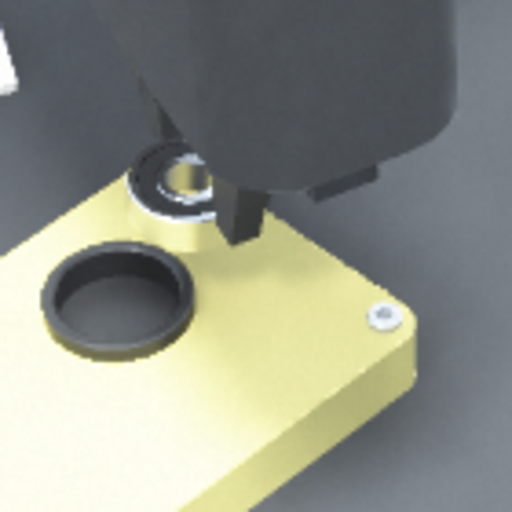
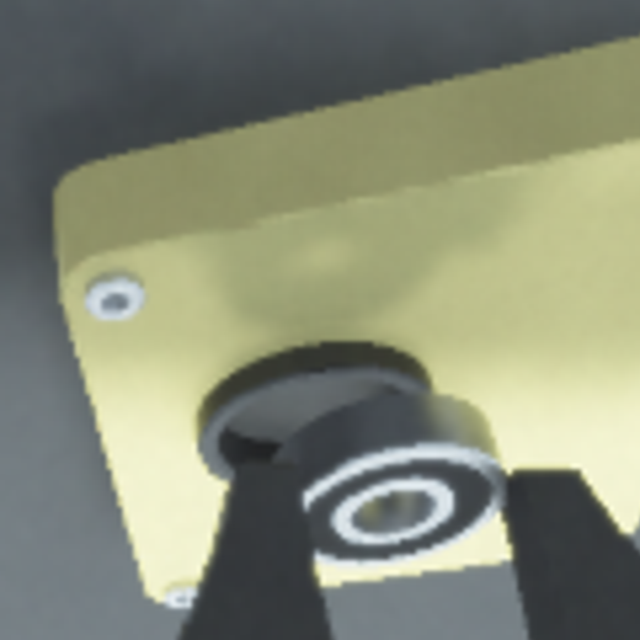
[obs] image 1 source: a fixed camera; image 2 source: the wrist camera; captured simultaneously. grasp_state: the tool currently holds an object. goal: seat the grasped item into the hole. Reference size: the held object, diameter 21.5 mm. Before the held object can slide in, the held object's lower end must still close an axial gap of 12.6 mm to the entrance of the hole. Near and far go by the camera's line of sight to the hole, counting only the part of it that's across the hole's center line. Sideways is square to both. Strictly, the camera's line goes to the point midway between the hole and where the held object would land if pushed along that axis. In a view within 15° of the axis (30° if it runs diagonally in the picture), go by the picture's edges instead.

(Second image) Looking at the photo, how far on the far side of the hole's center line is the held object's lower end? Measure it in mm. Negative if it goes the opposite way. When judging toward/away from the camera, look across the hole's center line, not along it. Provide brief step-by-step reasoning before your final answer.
The second image: leading end at (377, 458), hole at (315, 437)
The first image: leading end at (190, 207), hole at (117, 292)
Let g be the gap along the axis, d the offset away from the second image's camera, and s the offset to the right in the second image
s ≈ 5.7 mm
In the second image it looks 3.4 mm out along the axis: 0.85 g + 0.53 d - 0.01 s = 3.4
In the first image it looks 13.0 mm out along the axis: 0.72 g - 0.49 d - 0.5 s = 13.0
Solving: g = 12.6 mm, d = -13.8 mm
So: -13.8
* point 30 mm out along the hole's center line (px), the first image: (103, 161)
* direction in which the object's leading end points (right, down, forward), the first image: [-0.01, 0.61, 0.79]
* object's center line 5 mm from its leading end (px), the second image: (389, 499)
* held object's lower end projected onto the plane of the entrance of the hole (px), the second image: (354, 359)
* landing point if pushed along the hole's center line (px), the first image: (194, 261)
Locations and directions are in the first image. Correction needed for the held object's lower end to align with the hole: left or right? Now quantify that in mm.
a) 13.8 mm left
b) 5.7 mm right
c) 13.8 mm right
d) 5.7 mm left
a
